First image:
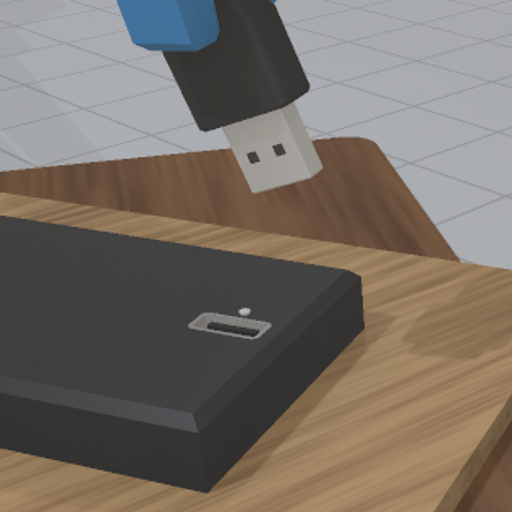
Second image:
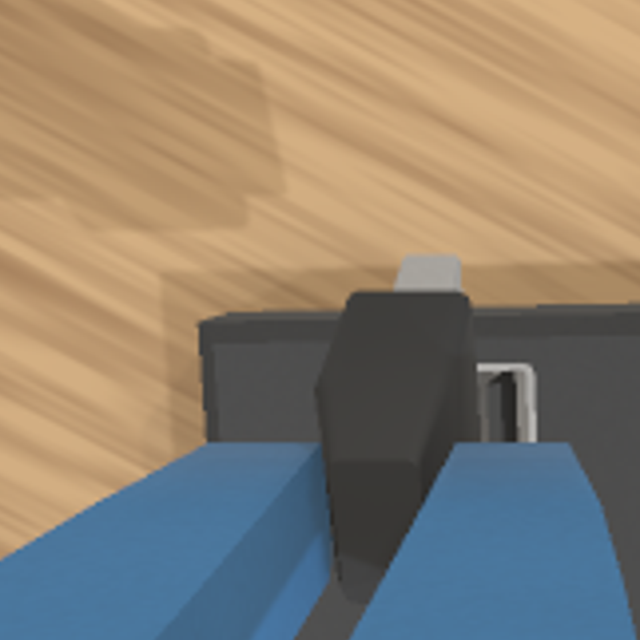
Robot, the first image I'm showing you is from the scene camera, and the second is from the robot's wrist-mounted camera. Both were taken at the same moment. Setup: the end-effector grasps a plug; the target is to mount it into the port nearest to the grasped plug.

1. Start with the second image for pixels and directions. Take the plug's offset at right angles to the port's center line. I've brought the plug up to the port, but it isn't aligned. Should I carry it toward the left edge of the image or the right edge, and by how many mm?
The right edge, 1.3 mm
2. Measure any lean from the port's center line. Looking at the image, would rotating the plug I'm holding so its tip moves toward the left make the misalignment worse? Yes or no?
Yes
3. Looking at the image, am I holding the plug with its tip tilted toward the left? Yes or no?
Yes
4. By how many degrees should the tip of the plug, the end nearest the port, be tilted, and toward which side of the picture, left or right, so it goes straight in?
2° to the right
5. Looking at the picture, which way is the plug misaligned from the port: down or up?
Up
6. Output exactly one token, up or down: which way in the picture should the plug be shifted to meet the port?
down
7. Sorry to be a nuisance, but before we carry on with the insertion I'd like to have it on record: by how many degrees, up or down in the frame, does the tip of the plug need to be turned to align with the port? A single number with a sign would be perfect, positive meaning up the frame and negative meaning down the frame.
-21°
